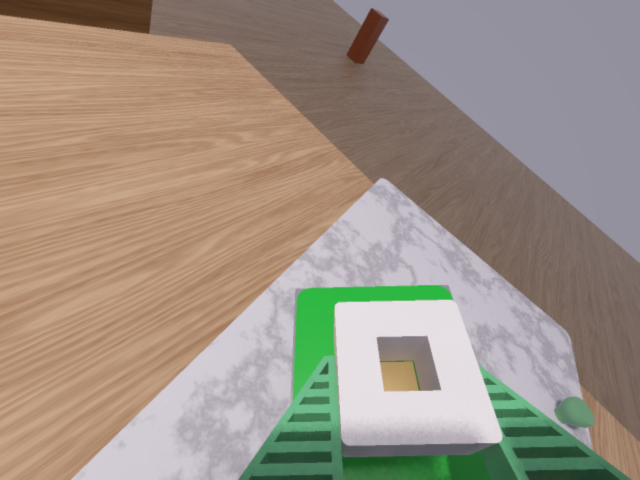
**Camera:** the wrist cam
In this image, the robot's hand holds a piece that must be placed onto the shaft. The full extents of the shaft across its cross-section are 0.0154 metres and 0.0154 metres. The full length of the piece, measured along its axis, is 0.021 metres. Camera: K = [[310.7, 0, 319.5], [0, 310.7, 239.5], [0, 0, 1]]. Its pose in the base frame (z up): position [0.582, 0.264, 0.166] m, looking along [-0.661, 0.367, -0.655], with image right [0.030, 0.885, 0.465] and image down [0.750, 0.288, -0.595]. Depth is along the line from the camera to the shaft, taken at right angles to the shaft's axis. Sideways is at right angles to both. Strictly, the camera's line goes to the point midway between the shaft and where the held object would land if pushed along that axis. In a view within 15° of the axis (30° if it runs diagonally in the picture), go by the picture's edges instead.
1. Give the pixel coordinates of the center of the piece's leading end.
(395, 384)
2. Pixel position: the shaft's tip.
(395, 383)
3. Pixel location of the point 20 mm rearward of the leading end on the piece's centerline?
(406, 363)
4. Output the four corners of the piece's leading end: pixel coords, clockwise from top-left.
(333, 329), (439, 327), (475, 454), (339, 457)
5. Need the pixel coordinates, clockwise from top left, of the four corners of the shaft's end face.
(371, 362), (412, 361), (422, 407), (376, 408)
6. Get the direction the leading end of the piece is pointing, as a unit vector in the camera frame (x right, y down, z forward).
[0.02, 0.66, 0.75]
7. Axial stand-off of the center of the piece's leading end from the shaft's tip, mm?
0.3 mm
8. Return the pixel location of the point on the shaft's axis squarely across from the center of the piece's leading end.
(395, 383)
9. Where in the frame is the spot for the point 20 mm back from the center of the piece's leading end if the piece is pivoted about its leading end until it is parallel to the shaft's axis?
(406, 363)
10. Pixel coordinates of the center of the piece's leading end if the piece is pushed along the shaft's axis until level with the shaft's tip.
(395, 384)
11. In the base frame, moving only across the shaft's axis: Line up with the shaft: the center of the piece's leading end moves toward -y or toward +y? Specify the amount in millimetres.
0.0 mm
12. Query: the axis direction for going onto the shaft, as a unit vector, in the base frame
[0.01, 0.48, -0.88]
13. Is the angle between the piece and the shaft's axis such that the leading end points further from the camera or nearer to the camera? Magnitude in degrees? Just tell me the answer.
0°
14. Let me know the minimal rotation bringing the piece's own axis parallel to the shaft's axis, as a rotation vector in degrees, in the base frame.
[0, 0, 0]
